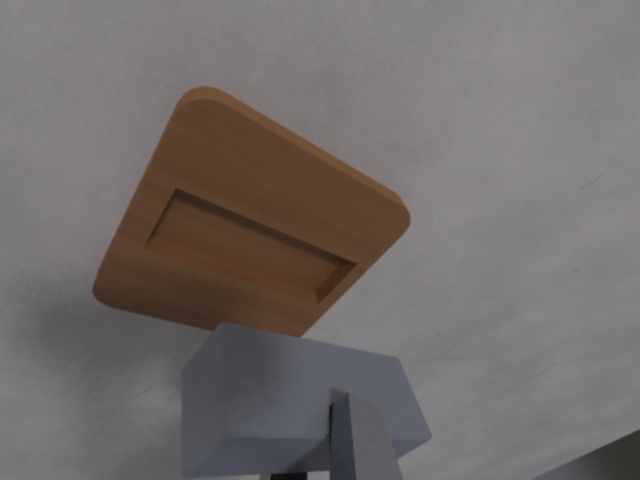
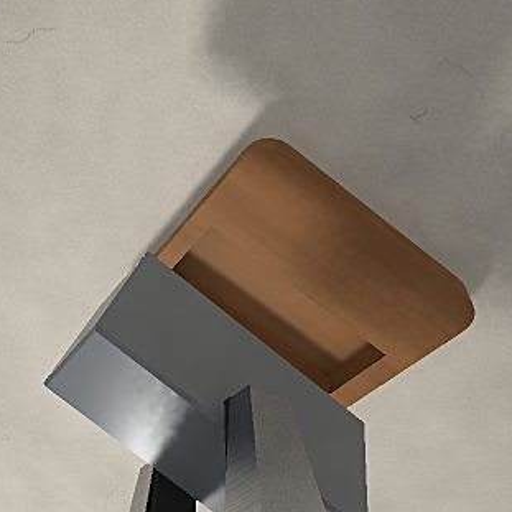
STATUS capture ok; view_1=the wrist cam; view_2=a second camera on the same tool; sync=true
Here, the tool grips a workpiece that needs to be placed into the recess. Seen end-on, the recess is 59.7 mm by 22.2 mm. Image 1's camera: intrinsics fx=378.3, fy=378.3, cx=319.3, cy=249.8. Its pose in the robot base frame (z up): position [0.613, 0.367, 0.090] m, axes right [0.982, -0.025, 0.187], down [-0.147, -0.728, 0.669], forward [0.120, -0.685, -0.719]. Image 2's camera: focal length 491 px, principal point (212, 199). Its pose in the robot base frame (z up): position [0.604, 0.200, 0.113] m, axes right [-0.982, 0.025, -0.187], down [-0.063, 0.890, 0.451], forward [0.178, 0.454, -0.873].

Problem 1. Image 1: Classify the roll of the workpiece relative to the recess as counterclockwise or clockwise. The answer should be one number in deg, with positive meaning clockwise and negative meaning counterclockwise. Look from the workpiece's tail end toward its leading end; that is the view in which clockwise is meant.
1
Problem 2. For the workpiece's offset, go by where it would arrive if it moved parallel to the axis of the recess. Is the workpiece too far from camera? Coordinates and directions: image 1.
Yes
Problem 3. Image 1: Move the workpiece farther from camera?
No
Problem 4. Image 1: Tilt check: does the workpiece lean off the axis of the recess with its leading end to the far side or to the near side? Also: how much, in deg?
2 degrees to the near side
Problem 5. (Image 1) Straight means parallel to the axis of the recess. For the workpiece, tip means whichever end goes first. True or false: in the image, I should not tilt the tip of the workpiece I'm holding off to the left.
True
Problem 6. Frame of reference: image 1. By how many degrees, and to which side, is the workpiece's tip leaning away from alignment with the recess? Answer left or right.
3 degrees, left
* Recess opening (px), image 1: (260, 256)
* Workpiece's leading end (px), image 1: (302, 360)
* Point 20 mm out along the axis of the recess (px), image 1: (265, 309)
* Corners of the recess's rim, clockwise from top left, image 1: (175, 187), (357, 263), (318, 304), (143, 248)
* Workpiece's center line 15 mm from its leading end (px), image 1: (315, 416)
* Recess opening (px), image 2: (274, 315)
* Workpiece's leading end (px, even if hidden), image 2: (230, 360)
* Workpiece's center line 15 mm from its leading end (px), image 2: (213, 417)
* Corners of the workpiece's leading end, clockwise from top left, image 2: (149, 253), (359, 419), (300, 455), (105, 303)
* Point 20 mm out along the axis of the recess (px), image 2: (267, 371)
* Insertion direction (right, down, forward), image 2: [0.19, -0.45, 0.87]
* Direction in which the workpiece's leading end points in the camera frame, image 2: [0.24, -0.41, 0.88]
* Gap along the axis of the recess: 30 mm
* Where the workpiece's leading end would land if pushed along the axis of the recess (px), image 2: (247, 278)
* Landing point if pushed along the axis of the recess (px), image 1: (287, 279)
